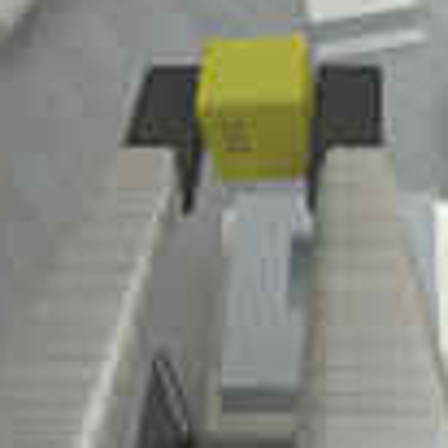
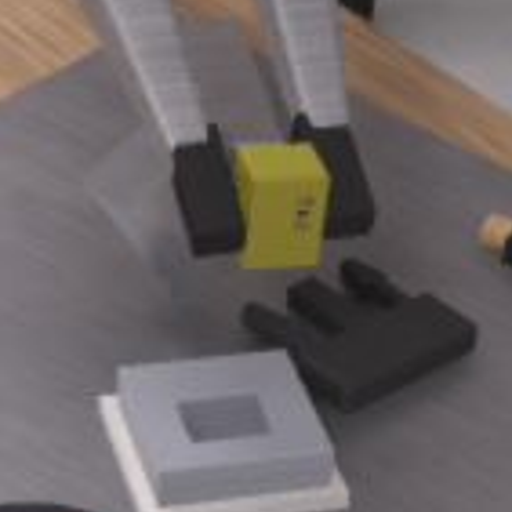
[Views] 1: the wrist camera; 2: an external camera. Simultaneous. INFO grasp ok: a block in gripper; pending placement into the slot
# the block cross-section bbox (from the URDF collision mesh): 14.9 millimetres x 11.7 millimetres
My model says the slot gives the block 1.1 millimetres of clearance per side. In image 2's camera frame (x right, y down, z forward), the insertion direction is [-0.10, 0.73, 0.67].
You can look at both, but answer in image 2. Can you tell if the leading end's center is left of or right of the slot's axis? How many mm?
7 mm right

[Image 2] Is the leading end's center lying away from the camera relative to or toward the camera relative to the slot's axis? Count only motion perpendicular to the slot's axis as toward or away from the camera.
Away

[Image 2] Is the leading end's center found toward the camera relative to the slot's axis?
No

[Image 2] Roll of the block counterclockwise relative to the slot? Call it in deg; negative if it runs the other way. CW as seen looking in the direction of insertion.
0

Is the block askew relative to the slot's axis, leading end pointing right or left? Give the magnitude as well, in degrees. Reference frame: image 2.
3° left

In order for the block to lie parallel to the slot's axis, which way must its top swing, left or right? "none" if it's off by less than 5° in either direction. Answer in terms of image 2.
none

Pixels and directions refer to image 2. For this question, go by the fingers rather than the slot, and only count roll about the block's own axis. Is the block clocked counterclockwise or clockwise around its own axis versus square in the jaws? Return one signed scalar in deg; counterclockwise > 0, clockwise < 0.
0
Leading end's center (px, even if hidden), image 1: (271,149)
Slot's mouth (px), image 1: (336,270)
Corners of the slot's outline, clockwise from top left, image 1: (289,234), (385,232), (385,307), (284,309)
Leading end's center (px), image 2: (271,252)
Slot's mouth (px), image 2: (225,415)
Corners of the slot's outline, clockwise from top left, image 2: (176,399), (255,390), (274,431), (193,440)
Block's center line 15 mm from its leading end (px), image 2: (280,187)
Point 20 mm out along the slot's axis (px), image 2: (230,335)
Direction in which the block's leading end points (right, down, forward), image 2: [-0.14, 0.73, 0.67]
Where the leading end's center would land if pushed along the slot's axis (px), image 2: (258,411)
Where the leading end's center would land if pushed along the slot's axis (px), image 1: (294,270)
